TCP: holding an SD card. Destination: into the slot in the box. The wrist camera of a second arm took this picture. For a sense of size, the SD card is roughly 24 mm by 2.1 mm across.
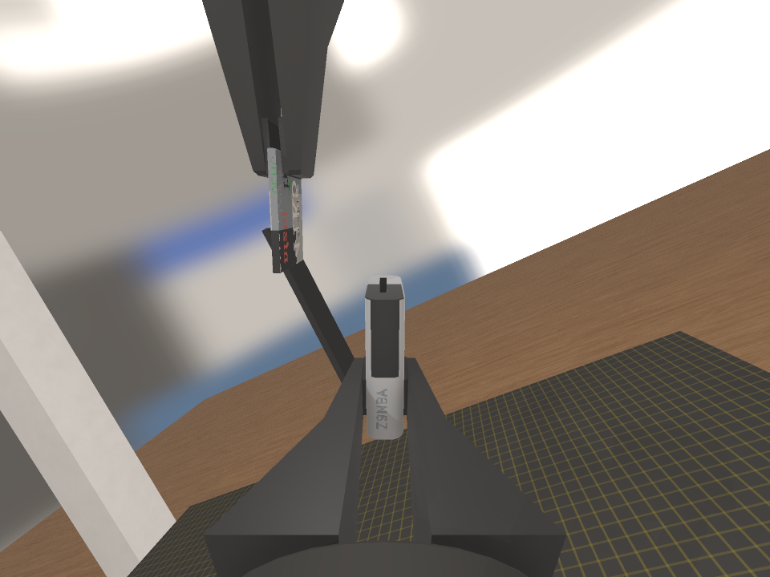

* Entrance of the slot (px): [383, 284]
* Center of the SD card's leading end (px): [289, 266]
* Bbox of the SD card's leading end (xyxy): [272, 260, 303, 273]
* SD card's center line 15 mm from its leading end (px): [287, 215]
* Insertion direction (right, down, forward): [0.00, 0.97, 0.23]
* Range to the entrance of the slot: 12.9 cm
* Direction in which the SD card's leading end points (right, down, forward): [-0.03, 0.97, 0.23]
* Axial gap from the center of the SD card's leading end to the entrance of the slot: 10.2 mm
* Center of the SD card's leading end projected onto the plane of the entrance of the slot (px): [291, 298]
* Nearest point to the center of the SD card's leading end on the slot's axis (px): [382, 256]
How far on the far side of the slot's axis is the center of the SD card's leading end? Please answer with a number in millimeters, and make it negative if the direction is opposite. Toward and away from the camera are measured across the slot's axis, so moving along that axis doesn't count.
-16.1
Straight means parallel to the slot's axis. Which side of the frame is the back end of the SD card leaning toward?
Right
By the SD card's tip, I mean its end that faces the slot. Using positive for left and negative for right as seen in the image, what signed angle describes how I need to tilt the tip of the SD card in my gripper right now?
-2°
